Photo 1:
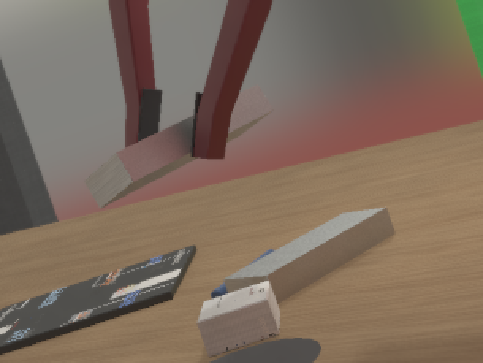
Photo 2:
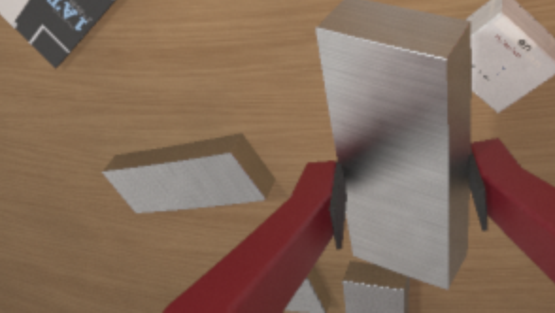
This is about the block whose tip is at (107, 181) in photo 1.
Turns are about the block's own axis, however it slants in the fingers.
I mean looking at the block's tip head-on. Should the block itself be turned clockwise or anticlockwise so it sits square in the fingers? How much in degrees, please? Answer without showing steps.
Clockwise, 31 degrees
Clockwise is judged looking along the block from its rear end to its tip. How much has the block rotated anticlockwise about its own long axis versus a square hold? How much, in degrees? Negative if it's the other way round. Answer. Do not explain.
-31
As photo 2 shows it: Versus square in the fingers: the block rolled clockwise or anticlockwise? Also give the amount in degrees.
Clockwise, 31 degrees
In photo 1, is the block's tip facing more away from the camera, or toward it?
Toward
